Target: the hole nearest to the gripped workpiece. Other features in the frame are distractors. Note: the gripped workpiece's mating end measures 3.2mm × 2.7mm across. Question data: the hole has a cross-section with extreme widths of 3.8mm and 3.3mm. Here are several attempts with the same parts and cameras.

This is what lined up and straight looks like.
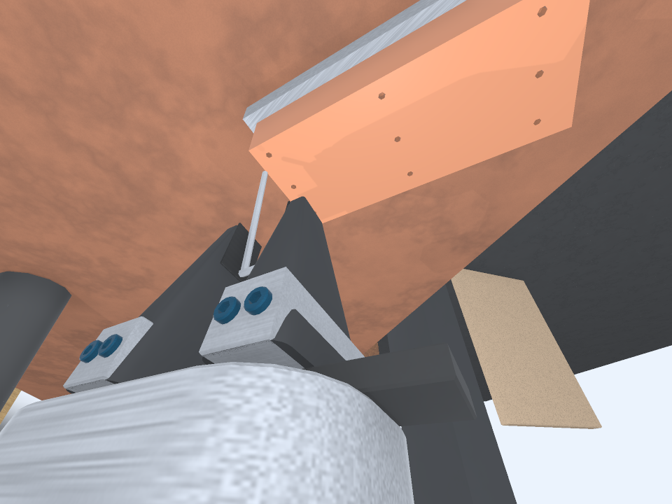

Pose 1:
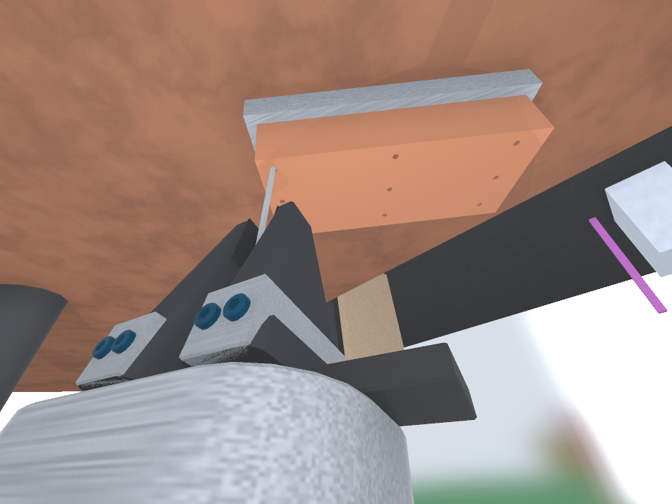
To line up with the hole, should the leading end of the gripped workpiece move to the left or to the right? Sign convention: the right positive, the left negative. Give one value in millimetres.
0
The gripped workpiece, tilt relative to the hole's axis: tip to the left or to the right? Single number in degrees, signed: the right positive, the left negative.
6.0
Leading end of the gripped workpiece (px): [273, 168]
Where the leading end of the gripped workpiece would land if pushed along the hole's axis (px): [273, 162]
